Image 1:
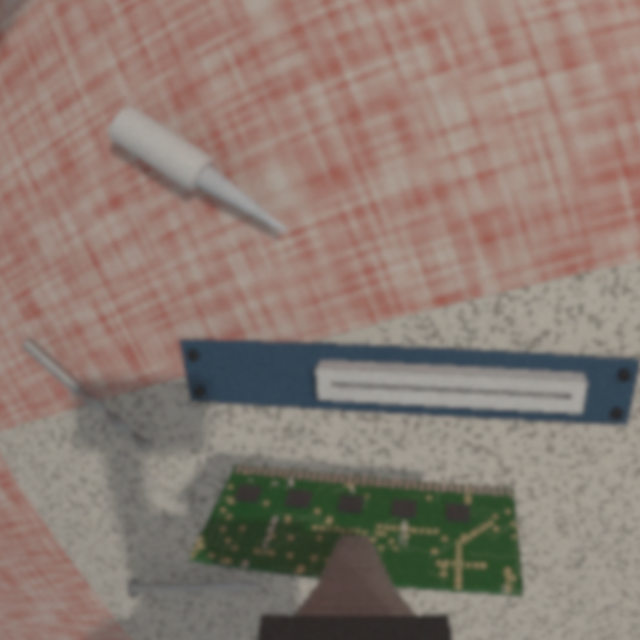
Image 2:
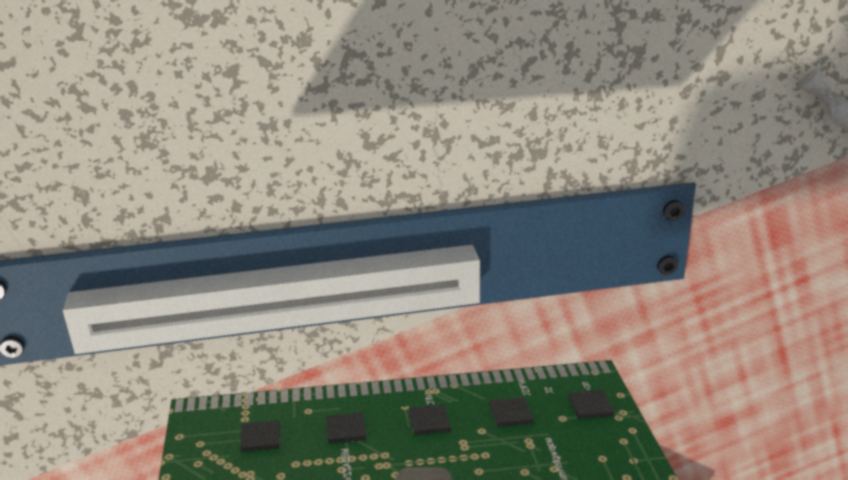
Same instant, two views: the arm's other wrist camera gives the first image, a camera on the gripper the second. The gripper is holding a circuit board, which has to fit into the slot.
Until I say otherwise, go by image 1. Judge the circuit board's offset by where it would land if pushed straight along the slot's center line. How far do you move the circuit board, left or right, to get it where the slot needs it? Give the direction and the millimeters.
19.5 mm right

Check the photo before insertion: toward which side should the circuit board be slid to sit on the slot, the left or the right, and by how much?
The right, 19.5 mm

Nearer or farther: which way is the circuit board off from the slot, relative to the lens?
Farther

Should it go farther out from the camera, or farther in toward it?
Farther in toward the camera, 9.4 mm.

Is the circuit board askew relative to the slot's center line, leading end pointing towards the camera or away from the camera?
towards

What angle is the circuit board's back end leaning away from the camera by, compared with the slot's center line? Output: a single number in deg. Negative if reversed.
+1.6

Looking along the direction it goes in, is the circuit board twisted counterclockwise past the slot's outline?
No.

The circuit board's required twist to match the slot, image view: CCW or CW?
CCW
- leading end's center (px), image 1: [371, 478]
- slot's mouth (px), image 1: [450, 391]
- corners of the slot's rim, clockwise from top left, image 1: [334, 382], [567, 394], [566, 400], [335, 388]
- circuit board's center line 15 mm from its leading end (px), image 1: [364, 514]
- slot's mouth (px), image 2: [280, 306]
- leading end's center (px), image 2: [398, 381]
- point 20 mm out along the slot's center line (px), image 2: [283, 361]
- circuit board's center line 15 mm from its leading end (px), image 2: [408, 435]
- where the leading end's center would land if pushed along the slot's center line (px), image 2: [371, 267]
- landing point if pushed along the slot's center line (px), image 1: [388, 406]
